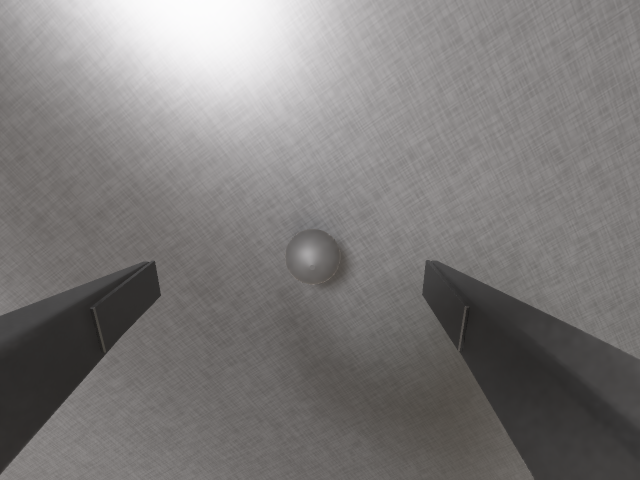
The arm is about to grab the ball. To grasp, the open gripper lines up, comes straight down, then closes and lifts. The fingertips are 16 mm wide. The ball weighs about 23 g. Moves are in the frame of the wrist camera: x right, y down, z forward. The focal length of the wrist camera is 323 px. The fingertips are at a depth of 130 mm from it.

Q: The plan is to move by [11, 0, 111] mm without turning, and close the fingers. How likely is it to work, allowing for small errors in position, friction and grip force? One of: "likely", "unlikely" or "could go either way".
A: likely

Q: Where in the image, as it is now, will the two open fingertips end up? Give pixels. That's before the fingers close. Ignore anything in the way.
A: [248, 260] and [391, 260]

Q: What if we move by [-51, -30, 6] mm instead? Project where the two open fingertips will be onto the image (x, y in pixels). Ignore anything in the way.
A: [45, 205] and [299, 204]

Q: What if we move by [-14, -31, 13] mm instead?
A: [140, 204] and [381, 203]

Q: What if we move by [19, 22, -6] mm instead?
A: [198, 336] and [477, 335]

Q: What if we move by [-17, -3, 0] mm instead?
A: [115, 271] and [380, 270]

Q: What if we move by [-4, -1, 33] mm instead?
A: [182, 269] and [393, 268]

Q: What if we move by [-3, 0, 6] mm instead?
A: [157, 275] and [411, 275]

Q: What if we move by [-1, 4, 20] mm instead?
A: [178, 281] and [408, 280]

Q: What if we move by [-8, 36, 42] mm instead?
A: [183, 336] and [383, 336]
